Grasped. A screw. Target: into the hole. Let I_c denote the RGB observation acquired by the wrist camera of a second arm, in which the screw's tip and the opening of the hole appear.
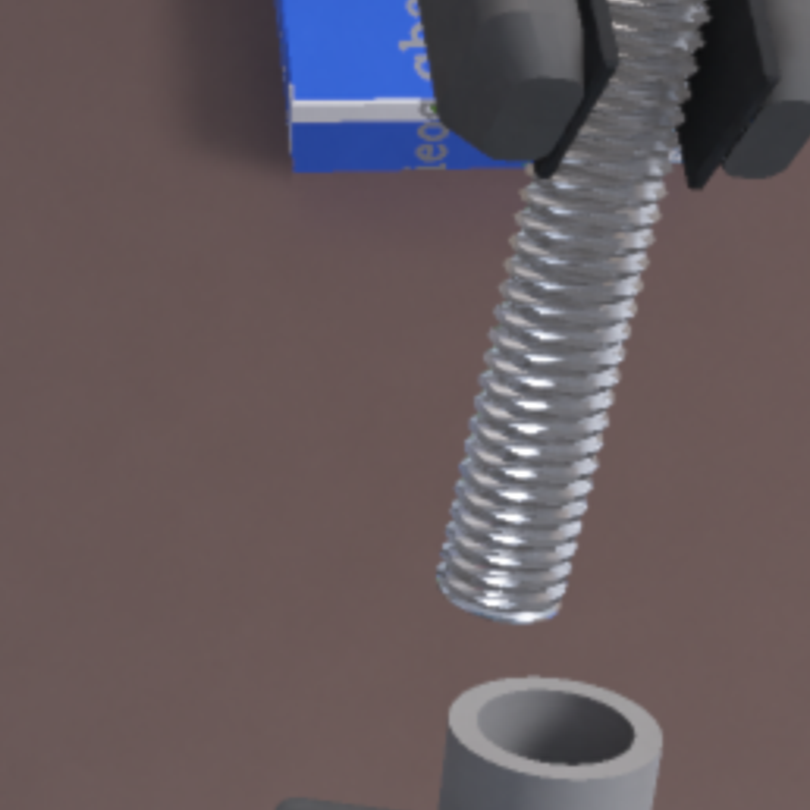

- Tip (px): (497, 595)
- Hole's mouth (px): (556, 726)
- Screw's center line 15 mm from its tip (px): (570, 287)
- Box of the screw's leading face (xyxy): [435, 565, 558, 626]
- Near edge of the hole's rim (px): (552, 764)
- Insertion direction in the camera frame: [-0.17, 0.88, 0.44]
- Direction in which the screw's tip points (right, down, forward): [-0.27, 0.85, 0.44]
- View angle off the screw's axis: 64 degrees
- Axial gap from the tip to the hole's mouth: 4.5 mm
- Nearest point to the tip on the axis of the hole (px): (568, 637)
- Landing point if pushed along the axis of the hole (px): (487, 682)

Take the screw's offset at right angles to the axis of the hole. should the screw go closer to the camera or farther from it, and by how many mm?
closer to the camera, 3.5 mm

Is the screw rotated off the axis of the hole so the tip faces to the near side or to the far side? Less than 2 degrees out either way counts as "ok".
ok
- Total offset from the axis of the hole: 4.9 mm
